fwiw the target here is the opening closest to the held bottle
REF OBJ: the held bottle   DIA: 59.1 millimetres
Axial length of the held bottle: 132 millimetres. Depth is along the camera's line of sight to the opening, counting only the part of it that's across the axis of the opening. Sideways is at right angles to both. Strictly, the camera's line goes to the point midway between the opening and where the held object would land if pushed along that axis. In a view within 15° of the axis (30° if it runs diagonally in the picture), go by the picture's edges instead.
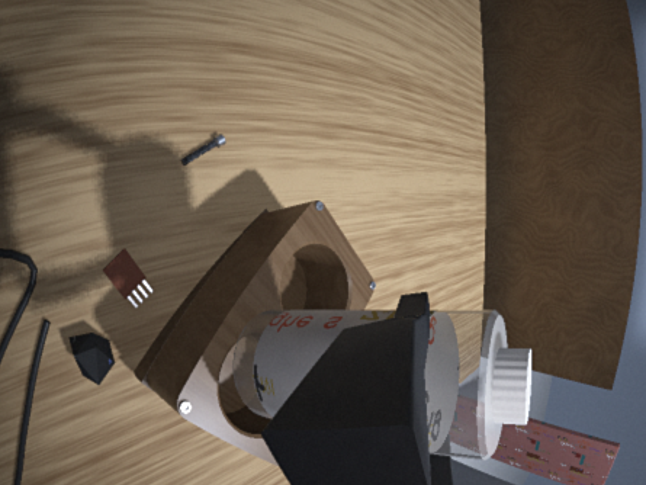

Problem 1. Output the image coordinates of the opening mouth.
(266, 384)
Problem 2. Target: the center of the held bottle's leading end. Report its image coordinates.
(272, 363)
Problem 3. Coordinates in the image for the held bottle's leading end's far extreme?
(303, 374)
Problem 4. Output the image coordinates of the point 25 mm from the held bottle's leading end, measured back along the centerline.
(305, 368)
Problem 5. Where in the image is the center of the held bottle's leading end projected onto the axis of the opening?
(280, 389)
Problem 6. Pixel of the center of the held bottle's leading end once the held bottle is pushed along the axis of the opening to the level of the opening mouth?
(258, 359)
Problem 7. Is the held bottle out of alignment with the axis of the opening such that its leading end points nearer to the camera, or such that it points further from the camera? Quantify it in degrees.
nearer, 6°
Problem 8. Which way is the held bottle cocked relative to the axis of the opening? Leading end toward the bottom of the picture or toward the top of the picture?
down
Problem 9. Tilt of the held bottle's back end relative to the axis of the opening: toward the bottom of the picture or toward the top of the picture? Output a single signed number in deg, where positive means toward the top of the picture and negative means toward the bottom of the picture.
5
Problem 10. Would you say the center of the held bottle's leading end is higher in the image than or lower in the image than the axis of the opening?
higher
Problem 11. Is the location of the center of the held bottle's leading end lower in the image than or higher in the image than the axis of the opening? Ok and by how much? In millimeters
higher, 12.5 mm
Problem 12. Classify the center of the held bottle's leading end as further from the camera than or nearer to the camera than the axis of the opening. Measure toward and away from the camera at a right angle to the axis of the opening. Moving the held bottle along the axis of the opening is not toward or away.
nearer
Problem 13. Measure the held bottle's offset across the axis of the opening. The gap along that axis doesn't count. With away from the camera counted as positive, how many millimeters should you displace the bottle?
10.6 mm
